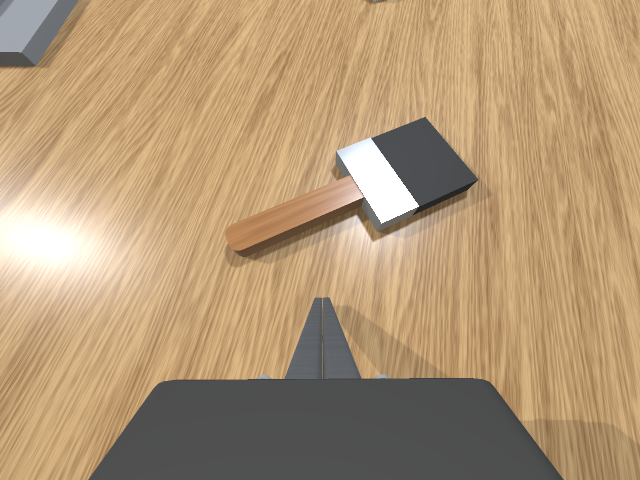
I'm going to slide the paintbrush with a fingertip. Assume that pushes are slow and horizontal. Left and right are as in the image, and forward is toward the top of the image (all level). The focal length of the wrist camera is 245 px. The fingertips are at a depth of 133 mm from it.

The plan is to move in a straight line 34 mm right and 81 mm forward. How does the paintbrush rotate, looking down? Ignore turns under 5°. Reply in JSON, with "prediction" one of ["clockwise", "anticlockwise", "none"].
{"prediction": "none"}

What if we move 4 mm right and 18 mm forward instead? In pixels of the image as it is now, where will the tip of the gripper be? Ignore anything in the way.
[329, 268]

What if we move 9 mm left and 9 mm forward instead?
[306, 284]

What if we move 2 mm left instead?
[319, 300]
